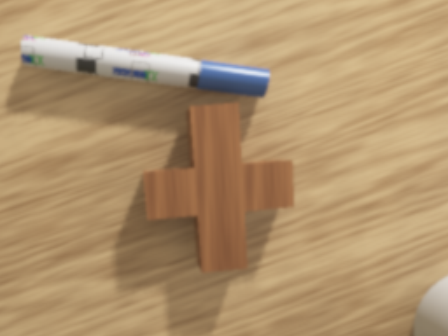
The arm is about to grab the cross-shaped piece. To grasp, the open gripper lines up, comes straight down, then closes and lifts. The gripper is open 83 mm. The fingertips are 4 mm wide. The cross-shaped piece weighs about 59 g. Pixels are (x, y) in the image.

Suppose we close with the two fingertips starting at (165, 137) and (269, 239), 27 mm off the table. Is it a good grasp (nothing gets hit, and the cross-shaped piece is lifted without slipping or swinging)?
No.
